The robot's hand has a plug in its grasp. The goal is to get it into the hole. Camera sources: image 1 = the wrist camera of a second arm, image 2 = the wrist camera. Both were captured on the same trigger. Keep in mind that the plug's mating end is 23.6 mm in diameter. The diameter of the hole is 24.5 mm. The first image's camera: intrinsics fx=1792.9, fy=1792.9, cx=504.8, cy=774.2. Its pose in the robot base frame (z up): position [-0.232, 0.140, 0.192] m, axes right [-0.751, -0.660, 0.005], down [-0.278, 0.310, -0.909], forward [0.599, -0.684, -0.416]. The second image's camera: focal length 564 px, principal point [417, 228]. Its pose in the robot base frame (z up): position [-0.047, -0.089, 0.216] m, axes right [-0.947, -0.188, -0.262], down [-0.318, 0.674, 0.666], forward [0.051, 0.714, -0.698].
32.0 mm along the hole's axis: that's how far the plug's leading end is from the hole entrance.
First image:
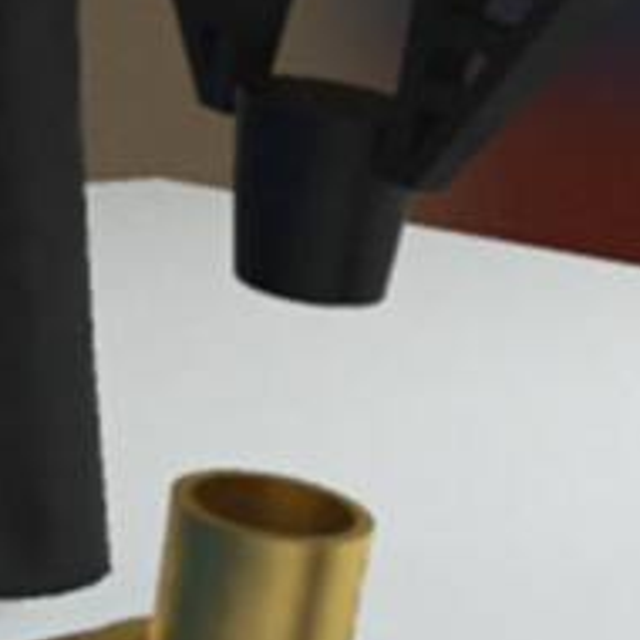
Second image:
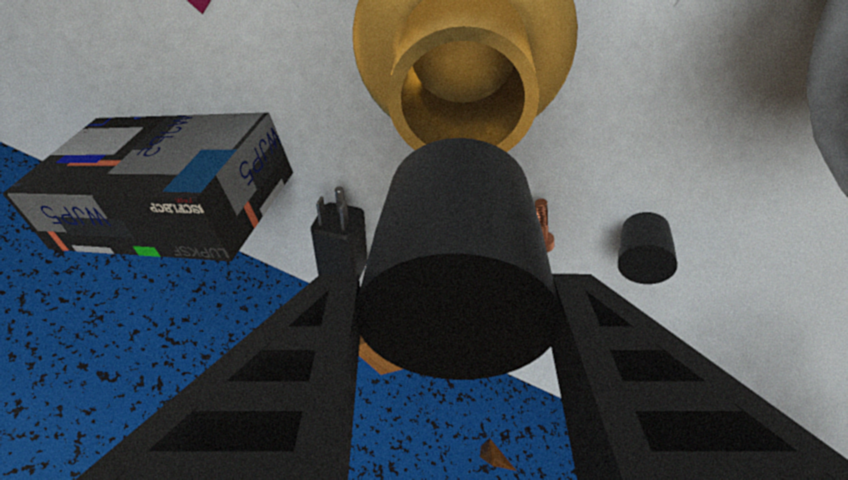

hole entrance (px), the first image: [274, 505]

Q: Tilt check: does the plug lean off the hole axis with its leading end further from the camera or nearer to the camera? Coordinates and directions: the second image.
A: nearer

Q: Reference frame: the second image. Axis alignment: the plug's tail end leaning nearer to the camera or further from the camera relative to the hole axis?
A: further
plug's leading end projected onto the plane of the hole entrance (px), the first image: [273, 504]

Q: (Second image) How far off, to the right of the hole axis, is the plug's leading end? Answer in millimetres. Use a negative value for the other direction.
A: -0.3
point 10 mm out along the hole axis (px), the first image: [285, 438]
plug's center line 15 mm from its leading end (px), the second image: [457, 267]
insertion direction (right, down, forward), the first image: [-0.21, 0.88, 0.43]
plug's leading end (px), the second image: [458, 195]
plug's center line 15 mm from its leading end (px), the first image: [323, 171]
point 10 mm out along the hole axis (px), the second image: [461, 126]
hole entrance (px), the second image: [462, 101]
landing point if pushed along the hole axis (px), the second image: [460, 100]
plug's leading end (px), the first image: [310, 283]
